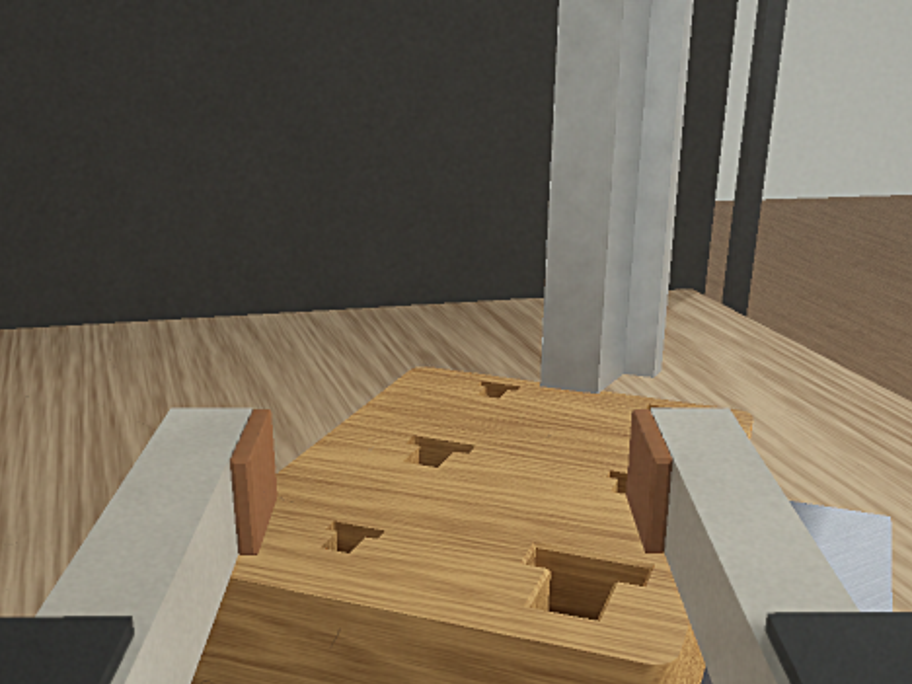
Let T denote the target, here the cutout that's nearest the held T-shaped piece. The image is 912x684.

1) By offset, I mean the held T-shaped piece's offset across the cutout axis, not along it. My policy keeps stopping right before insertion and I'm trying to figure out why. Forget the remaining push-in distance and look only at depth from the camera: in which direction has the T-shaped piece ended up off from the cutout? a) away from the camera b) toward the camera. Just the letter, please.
b
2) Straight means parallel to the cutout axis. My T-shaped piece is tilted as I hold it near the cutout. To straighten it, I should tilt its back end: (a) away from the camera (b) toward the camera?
b
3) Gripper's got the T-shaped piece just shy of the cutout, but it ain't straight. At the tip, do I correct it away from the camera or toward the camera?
Away
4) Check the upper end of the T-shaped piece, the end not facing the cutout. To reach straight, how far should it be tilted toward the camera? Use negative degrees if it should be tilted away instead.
5°
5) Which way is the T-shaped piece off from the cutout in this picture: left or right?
left
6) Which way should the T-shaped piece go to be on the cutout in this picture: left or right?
right
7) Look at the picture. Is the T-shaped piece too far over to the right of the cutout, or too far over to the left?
left
